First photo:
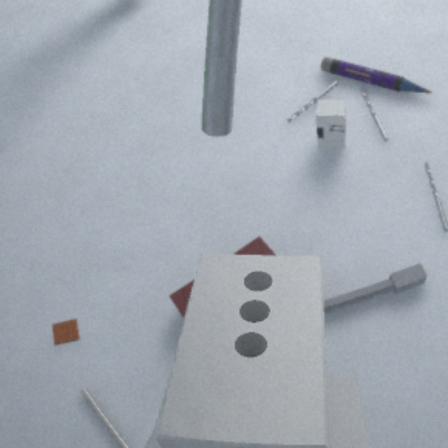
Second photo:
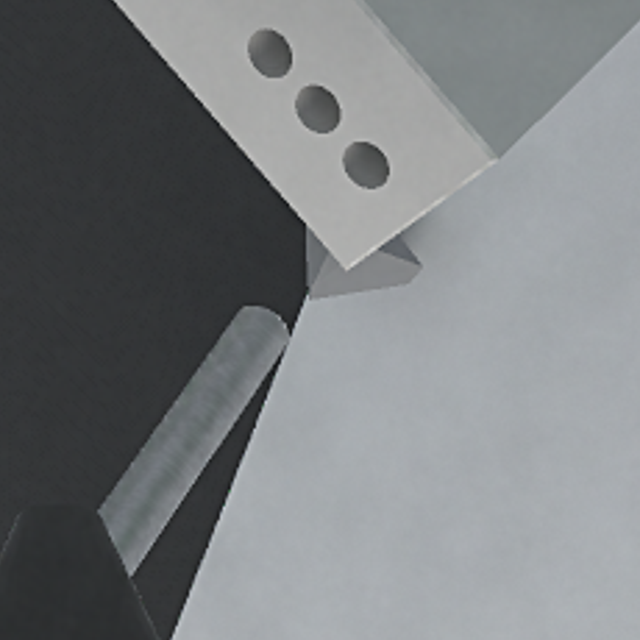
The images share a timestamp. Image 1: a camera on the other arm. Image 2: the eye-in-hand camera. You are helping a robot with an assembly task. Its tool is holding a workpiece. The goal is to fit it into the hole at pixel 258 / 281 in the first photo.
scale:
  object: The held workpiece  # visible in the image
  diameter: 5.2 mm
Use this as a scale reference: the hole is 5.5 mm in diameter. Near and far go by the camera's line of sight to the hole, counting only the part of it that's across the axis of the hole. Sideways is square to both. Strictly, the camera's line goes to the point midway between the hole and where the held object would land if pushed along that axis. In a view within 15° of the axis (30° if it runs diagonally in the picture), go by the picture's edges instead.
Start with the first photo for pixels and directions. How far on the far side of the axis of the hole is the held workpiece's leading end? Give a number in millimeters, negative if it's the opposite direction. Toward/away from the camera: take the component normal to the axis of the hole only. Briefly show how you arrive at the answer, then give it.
The first photo: leading end at (216, 132), hole at (258, 281)
The second photo: leading end at (266, 323), hole at (365, 165)
Let g be the gap along the axis, d the offset away from the first photo's camera, and s the offset to the right in the first photo
s ≈ -4.8 mm
In the first photo it looks 24.7 mm out along the axis: 0.7 g + 0.72 d + 0.03 s = 24.7
In the second photo it looks 4.6 mm across the axis (down is positive): 0.99 d + 0.15 s = 4.6
Solving: g = 30.0 mm, d = 5.4 mm
Answer: 5.4

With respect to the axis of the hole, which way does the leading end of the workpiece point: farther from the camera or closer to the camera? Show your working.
If it were straight, the workpiece would be seen about 62° from end-on
It's seen about 71° from end-on
Its back end leans 71 - 62 = 9° farther from the camera, so its leading end points closer to the camera
Answer: Closer

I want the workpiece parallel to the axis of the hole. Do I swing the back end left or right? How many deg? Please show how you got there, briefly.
Leading end at (216, 132)
20 mm back along its center line: (224, 12)
If it were straight, that would be at (207, 15)
The difference has a component of 17.3 px right
At about 6.42 px/mm, that's 17.3 / 6.42 = 2.7 mm
Its back end leans asin(2.7 / 20) = 8° that way, so its leading end points left
Answer: 8° left

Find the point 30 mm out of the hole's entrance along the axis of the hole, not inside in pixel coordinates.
(247, 146)

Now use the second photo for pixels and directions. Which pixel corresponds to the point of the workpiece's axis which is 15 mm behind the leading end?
(181, 445)

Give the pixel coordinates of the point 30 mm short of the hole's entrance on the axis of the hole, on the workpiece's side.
(201, 311)

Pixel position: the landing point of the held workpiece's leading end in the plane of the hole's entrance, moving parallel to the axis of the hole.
(428, 169)

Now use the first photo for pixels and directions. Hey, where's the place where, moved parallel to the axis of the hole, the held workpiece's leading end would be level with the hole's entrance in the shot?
(231, 264)
